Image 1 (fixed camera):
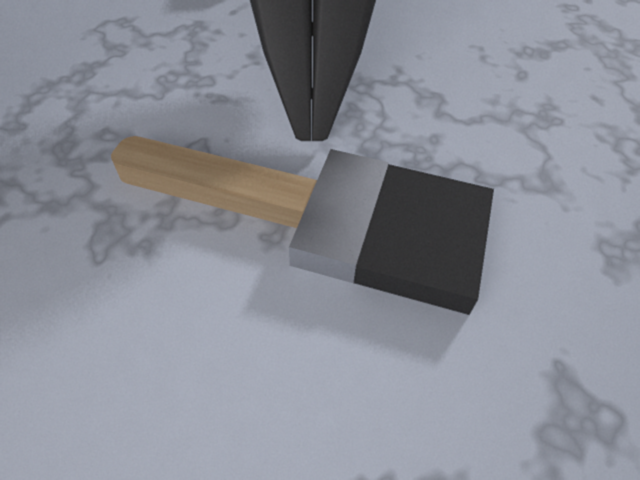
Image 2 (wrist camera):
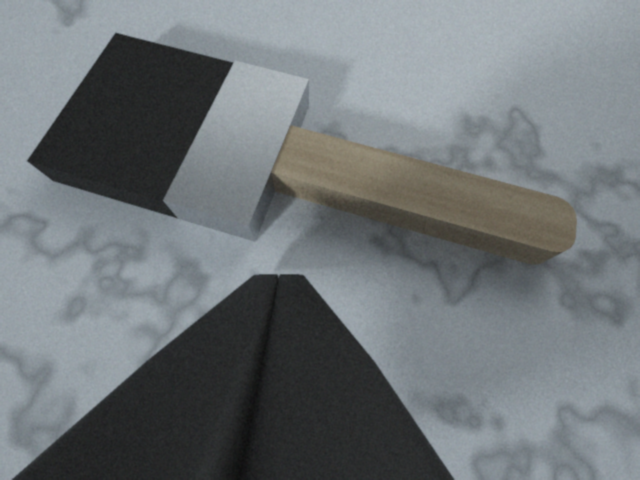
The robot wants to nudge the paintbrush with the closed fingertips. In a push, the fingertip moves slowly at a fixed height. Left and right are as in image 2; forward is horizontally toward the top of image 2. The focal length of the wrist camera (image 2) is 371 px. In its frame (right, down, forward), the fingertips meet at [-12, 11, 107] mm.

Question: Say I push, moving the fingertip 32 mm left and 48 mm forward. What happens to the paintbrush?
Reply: It slides, and turns clockwise by about 20° (seen from above).
